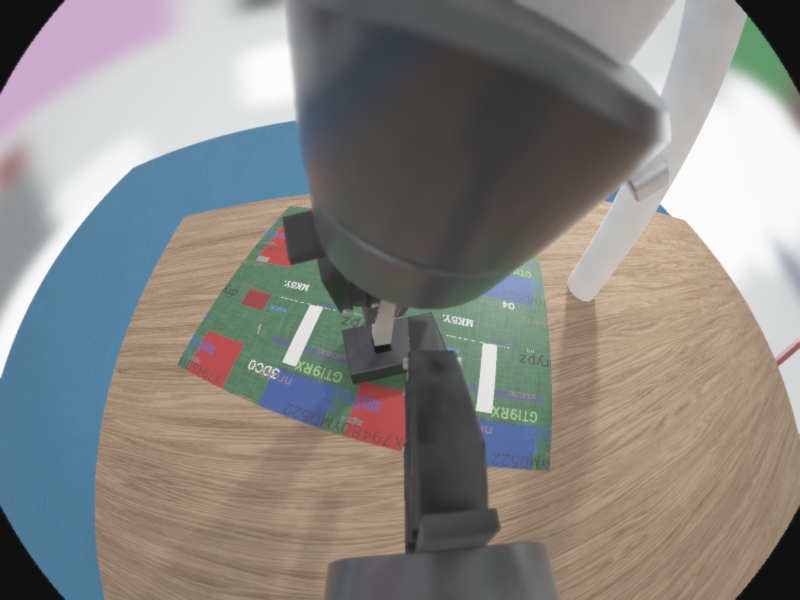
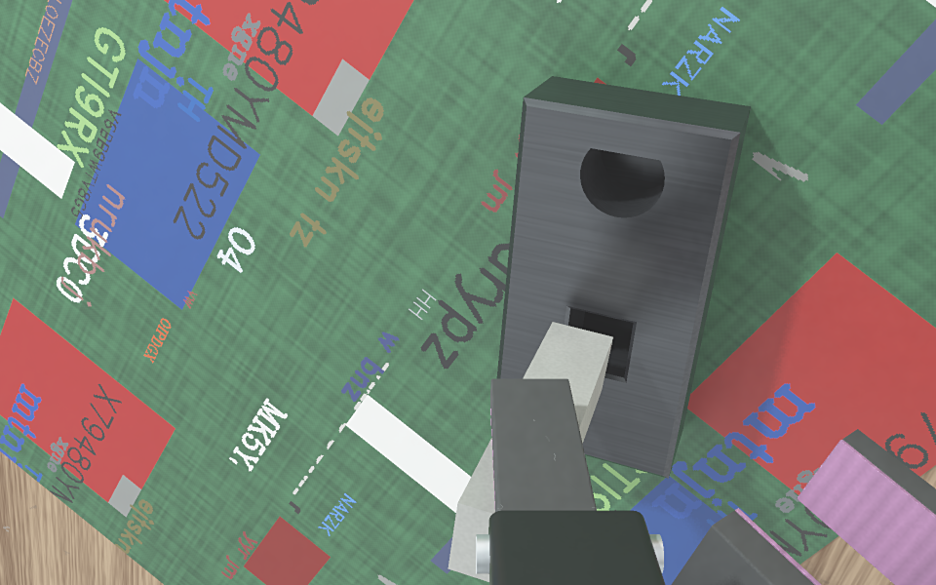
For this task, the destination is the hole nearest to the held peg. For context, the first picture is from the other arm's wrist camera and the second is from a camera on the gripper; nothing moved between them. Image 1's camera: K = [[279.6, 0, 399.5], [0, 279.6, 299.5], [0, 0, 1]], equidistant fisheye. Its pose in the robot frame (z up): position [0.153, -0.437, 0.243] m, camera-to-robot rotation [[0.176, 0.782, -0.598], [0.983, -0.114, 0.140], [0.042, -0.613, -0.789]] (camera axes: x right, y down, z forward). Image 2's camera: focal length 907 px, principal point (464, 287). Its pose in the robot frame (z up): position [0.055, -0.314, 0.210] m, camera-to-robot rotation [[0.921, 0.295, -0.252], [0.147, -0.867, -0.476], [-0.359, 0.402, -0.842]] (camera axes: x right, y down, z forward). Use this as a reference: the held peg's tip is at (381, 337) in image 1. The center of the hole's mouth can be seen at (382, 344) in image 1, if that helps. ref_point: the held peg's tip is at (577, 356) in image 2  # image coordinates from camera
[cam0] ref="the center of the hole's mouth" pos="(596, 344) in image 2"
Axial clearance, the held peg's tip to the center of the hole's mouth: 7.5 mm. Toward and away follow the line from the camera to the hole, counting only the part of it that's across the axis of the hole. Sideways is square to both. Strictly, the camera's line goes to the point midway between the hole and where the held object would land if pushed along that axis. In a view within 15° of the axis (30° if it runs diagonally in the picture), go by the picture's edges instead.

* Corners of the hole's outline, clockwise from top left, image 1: (371, 338), (388, 335), (392, 349), (375, 353)
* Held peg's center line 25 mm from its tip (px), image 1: (382, 323)
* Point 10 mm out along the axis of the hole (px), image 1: (381, 338)
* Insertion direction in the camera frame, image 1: [-0.04, 0.61, 0.79]
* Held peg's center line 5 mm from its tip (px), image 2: (572, 366)
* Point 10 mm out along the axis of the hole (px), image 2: (586, 364)
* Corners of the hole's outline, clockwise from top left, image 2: (569, 309), (632, 324), (623, 379), (562, 364)
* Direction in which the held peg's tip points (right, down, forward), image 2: [0.30, -0.39, 0.87]
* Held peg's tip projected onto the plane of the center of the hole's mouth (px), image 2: (585, 341)
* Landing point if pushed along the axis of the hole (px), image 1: (381, 341)
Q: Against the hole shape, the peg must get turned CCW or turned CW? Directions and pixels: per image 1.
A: CCW
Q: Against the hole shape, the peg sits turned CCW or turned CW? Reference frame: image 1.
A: CW
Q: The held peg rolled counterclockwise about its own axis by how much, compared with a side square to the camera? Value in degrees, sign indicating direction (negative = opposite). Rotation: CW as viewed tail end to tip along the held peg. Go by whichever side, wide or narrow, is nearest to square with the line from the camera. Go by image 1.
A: +14
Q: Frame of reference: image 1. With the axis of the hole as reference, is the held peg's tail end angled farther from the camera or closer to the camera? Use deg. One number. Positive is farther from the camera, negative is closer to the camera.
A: -3
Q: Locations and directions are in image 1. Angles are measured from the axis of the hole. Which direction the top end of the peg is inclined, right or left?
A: It is inclined to the right.
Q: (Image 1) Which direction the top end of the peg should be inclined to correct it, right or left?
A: It should be inclined to the left.
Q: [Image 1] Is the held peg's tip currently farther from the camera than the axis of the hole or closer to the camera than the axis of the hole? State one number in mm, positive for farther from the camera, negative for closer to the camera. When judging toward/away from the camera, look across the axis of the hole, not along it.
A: +2.7
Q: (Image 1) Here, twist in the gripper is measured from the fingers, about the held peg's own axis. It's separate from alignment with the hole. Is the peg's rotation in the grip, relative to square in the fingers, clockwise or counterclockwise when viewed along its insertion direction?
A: Clockwise
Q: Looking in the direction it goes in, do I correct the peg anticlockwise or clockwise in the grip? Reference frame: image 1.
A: anticlockwise
